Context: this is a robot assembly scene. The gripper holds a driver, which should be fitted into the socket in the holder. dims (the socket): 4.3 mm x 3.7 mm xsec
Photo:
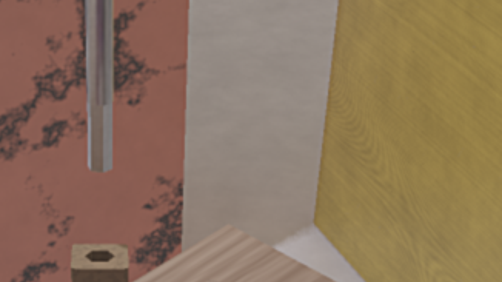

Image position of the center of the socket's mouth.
(99, 256)
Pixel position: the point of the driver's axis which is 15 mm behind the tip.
(99, 65)
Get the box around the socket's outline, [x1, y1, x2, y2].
[85, 250, 114, 262]
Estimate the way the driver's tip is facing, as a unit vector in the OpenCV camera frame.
[0.00, 0.85, 0.53]
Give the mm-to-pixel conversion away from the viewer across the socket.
3.3
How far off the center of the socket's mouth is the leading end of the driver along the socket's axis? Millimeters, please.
9 mm
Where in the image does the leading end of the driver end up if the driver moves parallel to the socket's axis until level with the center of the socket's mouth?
(100, 228)
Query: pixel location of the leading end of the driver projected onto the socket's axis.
(99, 194)
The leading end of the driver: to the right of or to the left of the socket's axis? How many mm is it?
0 mm
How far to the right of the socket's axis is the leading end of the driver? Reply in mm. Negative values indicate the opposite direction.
0
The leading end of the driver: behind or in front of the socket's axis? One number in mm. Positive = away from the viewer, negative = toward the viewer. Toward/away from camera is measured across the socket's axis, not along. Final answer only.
9
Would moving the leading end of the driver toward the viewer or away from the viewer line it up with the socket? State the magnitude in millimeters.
toward, 9 mm
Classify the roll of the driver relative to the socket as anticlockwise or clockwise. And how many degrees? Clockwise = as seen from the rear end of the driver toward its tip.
Hard to tell from this view: probably between 36° clockwise and 8° clockwise. A closer look or another angle would help.
